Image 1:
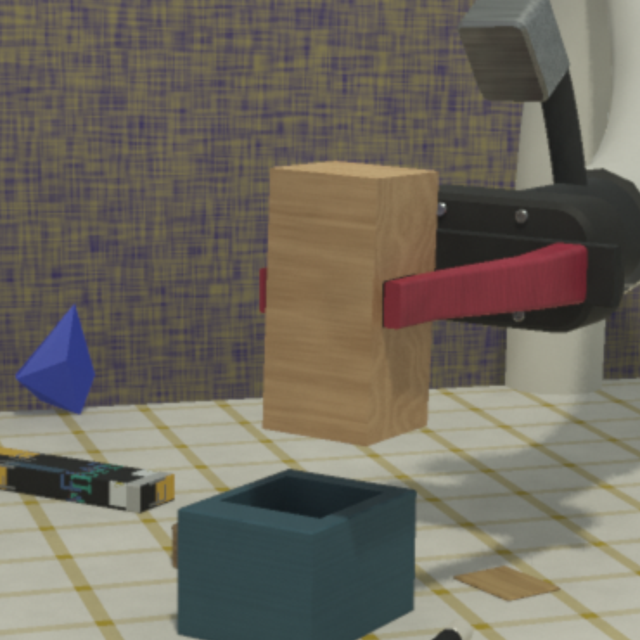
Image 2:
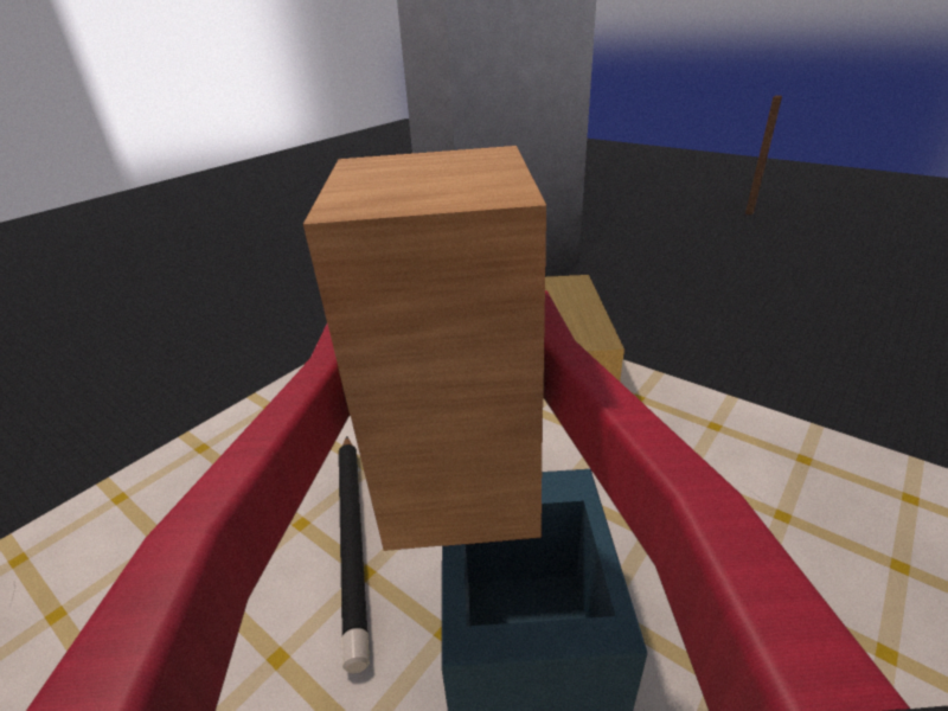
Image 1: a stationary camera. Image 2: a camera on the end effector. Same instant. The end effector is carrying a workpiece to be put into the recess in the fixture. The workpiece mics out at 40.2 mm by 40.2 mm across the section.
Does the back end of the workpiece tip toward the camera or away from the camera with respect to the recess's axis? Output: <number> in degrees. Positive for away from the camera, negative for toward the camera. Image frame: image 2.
-1

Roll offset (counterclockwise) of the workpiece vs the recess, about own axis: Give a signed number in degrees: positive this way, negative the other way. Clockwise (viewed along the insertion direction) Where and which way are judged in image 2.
+1

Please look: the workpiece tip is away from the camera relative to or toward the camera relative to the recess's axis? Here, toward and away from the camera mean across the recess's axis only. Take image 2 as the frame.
Away

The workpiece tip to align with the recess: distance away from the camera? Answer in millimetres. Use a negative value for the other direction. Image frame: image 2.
-3.9

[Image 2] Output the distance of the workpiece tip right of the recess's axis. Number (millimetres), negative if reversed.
-20.6

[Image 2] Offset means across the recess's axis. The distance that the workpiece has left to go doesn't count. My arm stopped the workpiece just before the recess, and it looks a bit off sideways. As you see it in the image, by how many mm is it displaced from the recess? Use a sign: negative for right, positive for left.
+20.6 mm

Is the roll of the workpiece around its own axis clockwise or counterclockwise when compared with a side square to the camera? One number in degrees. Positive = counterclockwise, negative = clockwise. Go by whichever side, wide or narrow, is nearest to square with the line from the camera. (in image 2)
-2
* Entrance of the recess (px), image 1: (302, 496)
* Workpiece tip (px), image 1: (345, 427)
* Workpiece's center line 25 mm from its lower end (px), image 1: (348, 354)
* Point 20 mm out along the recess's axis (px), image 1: (303, 439)
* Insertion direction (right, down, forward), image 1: [-0.03, 0.98, 0.18]
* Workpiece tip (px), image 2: (459, 484)
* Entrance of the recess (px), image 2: (531, 556)
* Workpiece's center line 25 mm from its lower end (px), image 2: (452, 418)
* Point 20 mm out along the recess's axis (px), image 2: (532, 513)
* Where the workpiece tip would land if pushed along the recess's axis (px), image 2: (464, 547)
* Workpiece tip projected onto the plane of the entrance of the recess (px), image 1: (344, 508)
